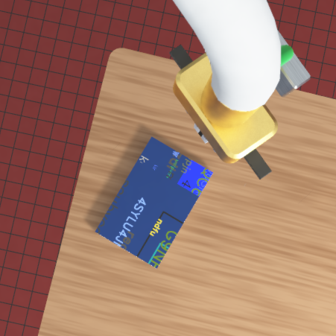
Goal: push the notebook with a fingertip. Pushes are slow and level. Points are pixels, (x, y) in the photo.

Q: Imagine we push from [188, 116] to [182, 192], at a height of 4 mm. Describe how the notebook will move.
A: It slides, and turns clockwise by about 25° (seen from above).
